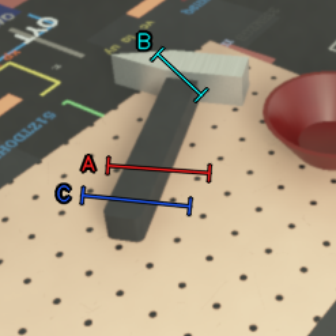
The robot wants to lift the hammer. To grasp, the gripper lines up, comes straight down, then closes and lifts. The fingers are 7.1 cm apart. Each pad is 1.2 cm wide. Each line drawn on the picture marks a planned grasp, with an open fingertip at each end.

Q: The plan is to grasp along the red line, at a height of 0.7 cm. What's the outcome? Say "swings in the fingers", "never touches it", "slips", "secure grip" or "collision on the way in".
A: swings in the fingers
